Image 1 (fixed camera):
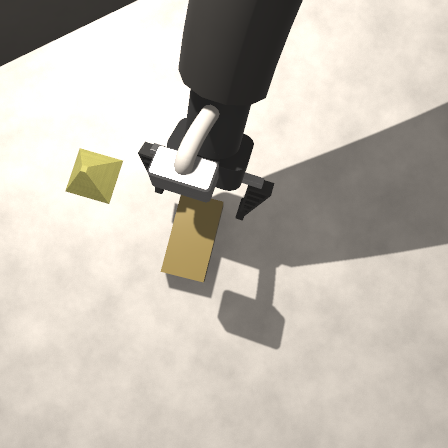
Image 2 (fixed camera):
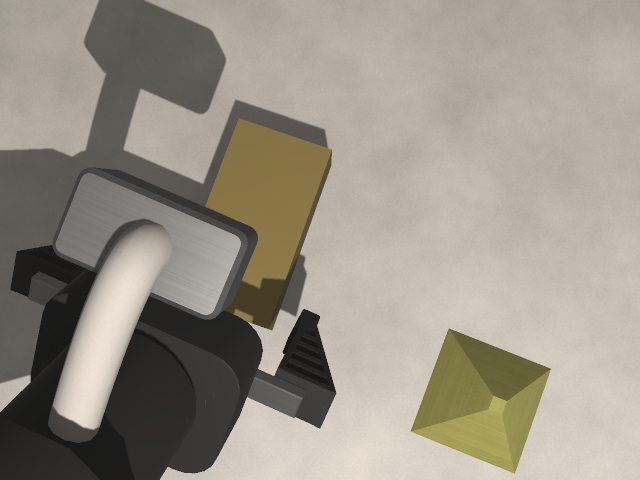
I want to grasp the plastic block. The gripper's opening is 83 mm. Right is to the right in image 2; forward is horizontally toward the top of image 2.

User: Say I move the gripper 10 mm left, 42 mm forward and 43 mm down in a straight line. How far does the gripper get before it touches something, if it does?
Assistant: About 42 mm
